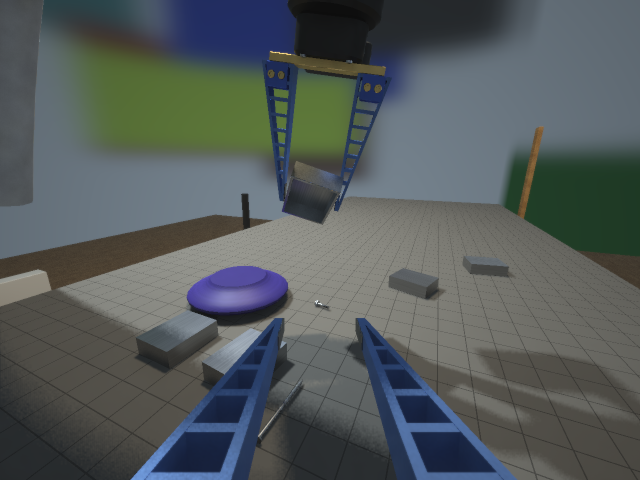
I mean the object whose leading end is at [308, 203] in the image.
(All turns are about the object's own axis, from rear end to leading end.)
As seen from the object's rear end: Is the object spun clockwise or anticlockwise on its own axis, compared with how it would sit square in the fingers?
anticlockwise
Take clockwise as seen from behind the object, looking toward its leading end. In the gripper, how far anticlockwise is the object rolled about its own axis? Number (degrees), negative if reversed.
14.2
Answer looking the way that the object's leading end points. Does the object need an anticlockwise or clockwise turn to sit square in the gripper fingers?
clockwise
